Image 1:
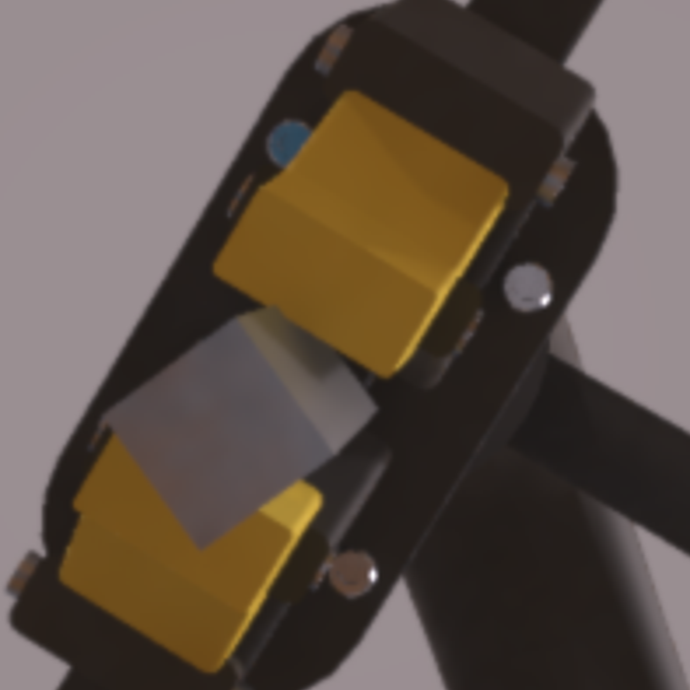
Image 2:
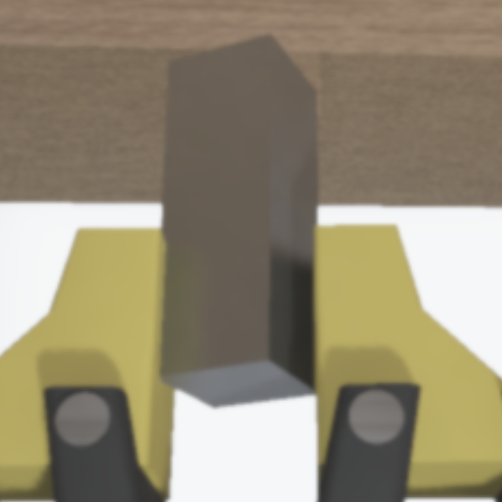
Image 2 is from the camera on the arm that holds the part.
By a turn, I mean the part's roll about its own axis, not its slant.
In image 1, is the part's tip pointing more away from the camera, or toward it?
Toward
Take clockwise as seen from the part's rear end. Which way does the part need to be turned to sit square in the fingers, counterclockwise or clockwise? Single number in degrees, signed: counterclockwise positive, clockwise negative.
-22.8
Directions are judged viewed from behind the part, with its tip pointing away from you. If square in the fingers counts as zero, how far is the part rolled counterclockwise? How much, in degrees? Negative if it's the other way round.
+22.8
